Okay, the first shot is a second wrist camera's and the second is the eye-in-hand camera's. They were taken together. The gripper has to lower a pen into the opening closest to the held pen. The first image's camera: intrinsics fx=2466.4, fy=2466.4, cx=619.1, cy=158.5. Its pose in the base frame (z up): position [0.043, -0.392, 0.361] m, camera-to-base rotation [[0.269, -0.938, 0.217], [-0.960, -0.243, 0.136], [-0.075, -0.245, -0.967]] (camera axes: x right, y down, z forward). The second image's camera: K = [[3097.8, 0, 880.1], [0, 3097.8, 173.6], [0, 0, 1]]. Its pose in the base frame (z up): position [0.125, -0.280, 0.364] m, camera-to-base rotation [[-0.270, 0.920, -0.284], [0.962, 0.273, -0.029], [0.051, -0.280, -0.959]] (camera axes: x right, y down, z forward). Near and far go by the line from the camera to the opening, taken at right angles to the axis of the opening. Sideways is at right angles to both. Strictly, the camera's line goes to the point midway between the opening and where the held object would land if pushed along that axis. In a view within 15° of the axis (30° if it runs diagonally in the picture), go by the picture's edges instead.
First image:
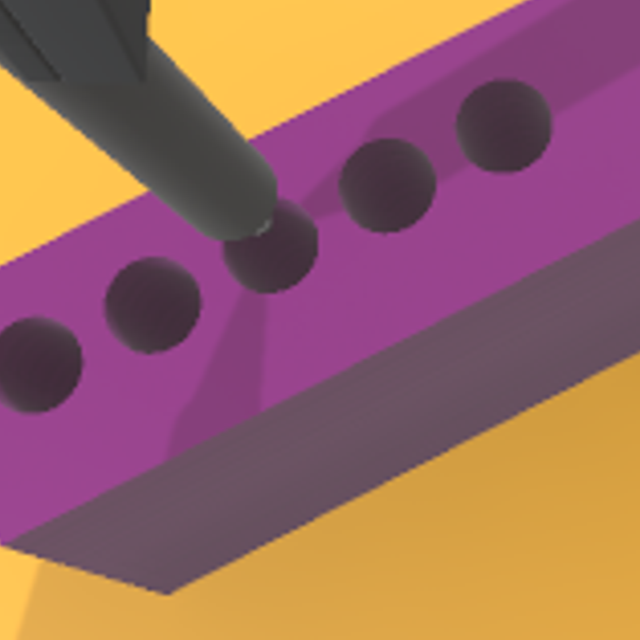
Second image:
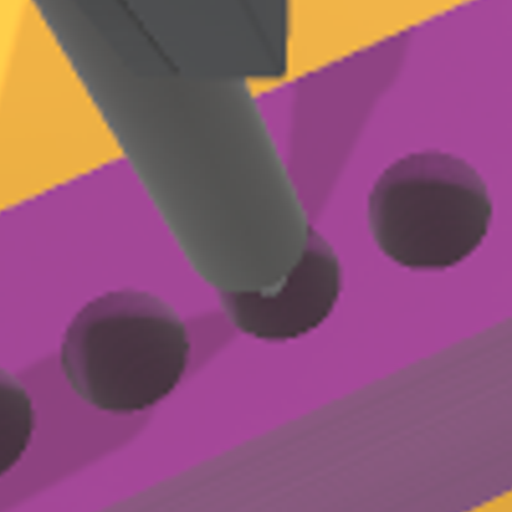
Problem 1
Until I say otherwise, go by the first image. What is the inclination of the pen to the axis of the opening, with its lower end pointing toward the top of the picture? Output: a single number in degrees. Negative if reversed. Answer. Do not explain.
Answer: 0.9
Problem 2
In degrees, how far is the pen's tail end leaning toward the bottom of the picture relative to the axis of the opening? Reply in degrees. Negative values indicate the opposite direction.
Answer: 0.9
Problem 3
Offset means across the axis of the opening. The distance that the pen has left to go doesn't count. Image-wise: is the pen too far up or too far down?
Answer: Too far up
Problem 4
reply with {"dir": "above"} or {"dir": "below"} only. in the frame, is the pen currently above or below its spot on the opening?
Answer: {"dir": "above"}
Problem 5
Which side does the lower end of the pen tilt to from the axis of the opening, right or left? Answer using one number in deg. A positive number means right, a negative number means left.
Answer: 0.0
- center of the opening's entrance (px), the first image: [270, 245]
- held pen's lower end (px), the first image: [266, 228]
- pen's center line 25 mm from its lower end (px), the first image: [204, 169]
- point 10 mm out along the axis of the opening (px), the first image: [247, 222]
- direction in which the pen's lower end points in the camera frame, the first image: [0.08, 0.23, 0.97]
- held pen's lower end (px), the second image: [274, 290]
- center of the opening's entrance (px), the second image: [278, 279]
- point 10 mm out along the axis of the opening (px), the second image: [260, 246]
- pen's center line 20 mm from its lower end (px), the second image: [236, 216]
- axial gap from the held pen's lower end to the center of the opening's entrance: 1.7 mm
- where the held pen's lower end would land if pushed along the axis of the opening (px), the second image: [277, 295]
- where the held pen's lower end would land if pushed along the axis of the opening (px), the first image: [270, 232]
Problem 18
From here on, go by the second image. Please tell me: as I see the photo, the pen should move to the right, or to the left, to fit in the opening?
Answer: To the right
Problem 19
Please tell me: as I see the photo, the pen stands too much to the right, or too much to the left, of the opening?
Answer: Too much to the left
